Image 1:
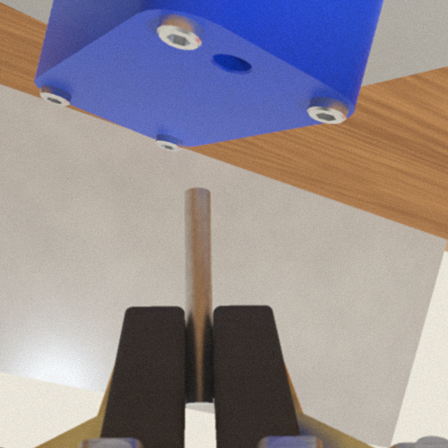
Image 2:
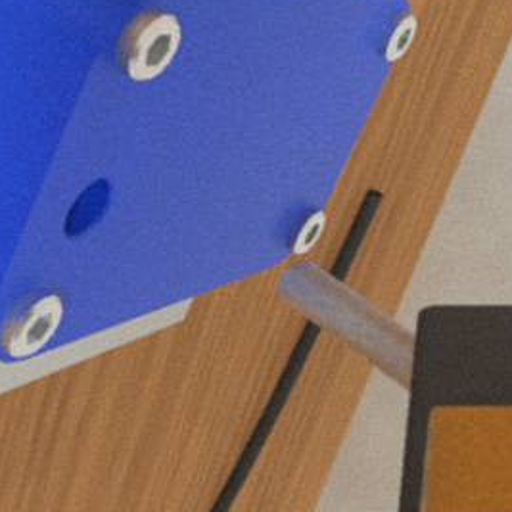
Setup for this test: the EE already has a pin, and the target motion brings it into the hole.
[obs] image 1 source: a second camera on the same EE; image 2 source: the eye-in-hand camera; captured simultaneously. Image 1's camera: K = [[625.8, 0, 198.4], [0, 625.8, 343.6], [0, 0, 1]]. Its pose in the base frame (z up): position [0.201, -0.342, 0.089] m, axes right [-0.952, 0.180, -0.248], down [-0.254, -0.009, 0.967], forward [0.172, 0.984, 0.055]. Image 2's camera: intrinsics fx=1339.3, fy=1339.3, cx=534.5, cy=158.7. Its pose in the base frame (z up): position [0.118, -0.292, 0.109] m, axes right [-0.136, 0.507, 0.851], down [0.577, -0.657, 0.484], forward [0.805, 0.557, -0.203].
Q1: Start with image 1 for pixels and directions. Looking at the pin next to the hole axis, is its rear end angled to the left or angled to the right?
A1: Right

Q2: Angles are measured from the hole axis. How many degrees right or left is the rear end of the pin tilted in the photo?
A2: 14° right.

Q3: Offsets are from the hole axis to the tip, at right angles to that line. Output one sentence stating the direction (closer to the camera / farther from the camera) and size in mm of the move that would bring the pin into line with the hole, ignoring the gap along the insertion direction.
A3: Move it 6 mm closer to the camera.

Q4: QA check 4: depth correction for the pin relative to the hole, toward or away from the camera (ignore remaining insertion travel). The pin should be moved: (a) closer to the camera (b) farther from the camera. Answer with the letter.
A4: a

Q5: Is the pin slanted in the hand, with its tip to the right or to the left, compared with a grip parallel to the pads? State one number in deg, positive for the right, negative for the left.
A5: 0

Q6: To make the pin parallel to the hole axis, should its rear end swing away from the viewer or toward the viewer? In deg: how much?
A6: Away, 15°

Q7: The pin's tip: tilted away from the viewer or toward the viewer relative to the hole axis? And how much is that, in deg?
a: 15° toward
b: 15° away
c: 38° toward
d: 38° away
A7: b
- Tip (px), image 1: [197, 193]
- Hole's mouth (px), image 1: [231, 64]
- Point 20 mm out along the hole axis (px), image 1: [198, 194]
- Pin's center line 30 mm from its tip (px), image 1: [199, 377]
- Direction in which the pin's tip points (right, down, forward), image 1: [-0.01, -0.98, 0.19]
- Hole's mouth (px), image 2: [89, 208]
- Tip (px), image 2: [296, 280]
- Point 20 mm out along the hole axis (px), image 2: [268, 321]
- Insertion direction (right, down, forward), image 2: [-0.85, -0.48, 0.20]
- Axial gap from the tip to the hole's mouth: 19 mm
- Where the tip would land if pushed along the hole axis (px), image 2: [131, 178]
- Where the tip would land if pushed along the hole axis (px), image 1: [226, 77]
